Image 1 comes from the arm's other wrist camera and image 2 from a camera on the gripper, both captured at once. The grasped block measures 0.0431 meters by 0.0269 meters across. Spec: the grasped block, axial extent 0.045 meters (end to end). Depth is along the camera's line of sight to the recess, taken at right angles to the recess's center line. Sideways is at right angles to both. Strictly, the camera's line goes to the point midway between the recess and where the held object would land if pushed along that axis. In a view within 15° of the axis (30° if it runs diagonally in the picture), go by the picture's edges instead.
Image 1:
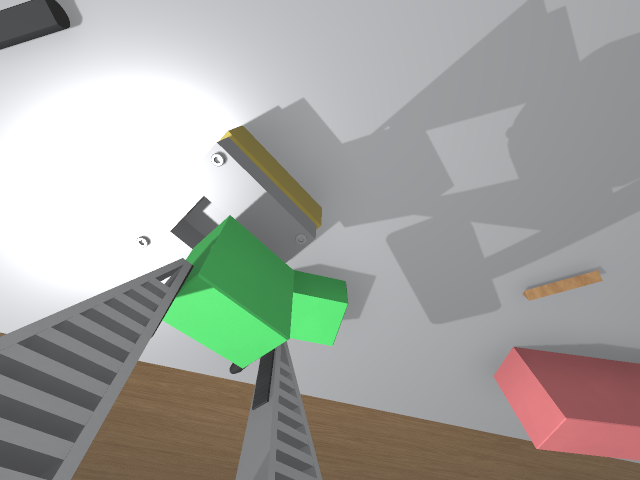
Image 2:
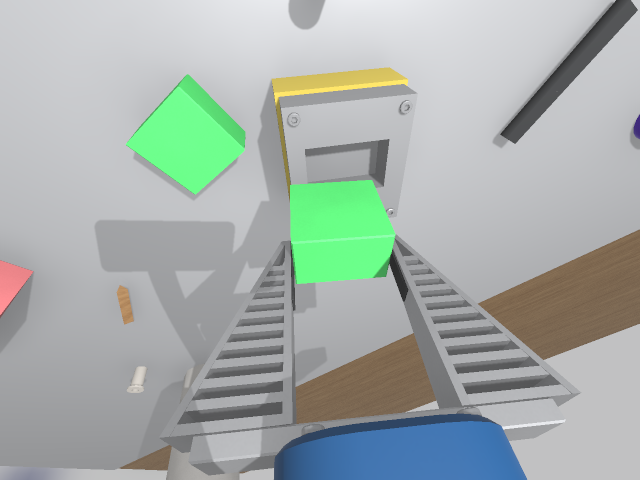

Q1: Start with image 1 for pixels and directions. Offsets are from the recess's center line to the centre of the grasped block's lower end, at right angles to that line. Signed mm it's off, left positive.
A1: -14.9 mm
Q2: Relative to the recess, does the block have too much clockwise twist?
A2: Yes.
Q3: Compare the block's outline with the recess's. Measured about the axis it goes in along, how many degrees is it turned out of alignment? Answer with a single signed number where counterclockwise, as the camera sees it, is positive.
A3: -1.8 degrees
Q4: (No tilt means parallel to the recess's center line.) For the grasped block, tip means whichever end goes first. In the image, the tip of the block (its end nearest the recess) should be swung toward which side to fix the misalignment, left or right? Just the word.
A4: right
